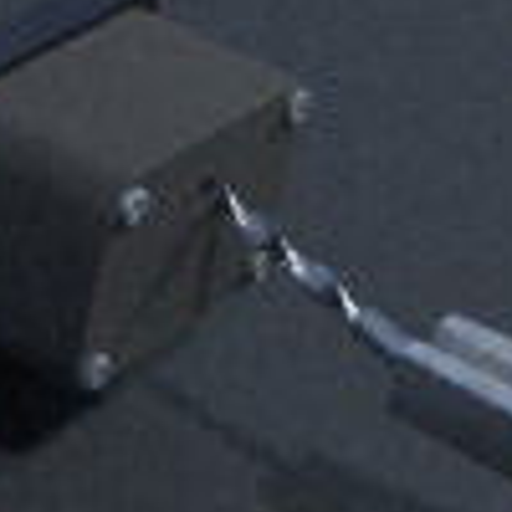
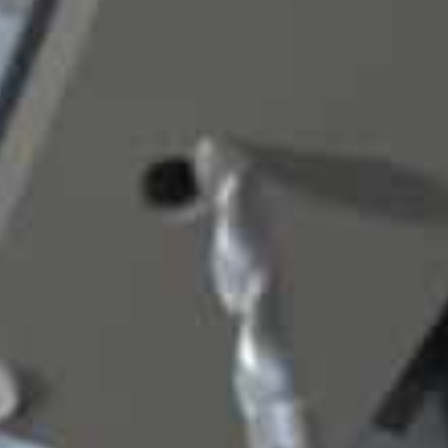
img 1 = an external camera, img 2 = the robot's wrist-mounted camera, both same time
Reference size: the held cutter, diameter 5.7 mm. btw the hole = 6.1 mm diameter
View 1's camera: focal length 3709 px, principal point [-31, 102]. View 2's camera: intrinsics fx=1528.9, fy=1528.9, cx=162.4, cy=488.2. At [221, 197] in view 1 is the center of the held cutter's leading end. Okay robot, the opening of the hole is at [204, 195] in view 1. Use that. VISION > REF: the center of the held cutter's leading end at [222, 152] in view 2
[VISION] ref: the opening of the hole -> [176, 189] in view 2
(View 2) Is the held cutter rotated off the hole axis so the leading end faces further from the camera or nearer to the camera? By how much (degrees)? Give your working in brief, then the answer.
If it were straight, the held cutter would be seen about 25° from end-on
It's seen about 38° from end-on
Its tail end leans 38 - 25 = 13° further from the camera, so its leading end points nearer to the camera
Answer: 13° nearer

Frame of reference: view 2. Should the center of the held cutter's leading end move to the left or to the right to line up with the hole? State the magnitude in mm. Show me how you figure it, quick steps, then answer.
Leading end at [222, 152], hole at [176, 189]
Gap along the axis ≈ 0.7 mm
Pushed straight in, it lands at [221, 149]
Its miss has a component of 47.4 px to the right
Scale that way ≈ 10.34 px/mm
Offset = 47.4 / 10.34 = 4.6 mm
Answer: 4.6 mm left

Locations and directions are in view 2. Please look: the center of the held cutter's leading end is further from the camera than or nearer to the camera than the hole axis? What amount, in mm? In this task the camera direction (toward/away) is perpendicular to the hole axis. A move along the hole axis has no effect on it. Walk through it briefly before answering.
View 2: leading end at [222, 152], hole at [176, 189]
View 1: leading end at [221, 197], hole at [204, 195]
Let g be the gap along the axis, d the offset away from view 2's camera, and s the offset to the right in view 2
s ≈ 4.6 mm
In view 2 it looks -3.4 mm out along the axis: 0.44 g + 0.9 d - 0.03 s = -3.4
In view 1 it looks 2.9 mm out along the axis: 0.93 g - 0.2 d + 0.32 s = 2.9
Solving: g = 0.7 mm, d = -4.0 mm
Answer: 4.0 mm nearer

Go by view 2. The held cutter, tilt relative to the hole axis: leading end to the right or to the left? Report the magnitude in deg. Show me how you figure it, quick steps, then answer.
Leading end at [222, 152]
30 mm back along its center line: [270, 375]
If it were straight, that would be at [233, 312]
The difference has a component of 35.8 px to the right
At about 12.3 px/mm, that's 35.8 / 12.3 = 2.9 mm
Its tail end leans asin(2.9 / 30) = 6° that way, so its leading end points to the left
Answer: 6° left

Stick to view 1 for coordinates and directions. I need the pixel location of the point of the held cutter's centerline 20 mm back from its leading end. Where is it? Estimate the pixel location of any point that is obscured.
[298, 265]

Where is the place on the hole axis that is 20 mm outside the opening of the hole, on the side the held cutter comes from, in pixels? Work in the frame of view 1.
[298, 240]

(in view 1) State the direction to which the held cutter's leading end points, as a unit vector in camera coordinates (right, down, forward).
[-0.66, -0.59, 0.46]

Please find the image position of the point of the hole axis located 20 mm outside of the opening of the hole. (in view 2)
[177, 291]

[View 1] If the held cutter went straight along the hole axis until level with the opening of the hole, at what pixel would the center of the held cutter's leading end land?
[217, 196]

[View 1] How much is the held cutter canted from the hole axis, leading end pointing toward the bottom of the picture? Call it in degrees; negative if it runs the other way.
-14

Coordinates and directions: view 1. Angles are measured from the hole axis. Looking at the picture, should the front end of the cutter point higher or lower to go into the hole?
lower
